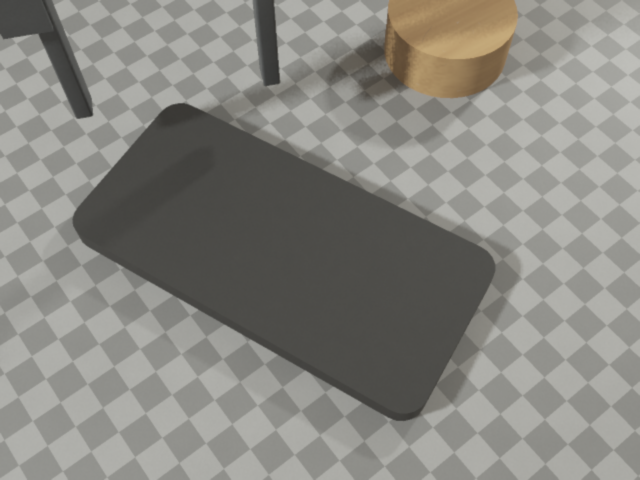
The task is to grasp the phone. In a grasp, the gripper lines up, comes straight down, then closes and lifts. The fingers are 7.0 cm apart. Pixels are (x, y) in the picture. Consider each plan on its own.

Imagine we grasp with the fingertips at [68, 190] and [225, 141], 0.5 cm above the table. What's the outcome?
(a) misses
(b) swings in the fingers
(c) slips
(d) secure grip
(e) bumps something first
e

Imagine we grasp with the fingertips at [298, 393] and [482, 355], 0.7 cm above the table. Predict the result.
It slips out as the fingers close.
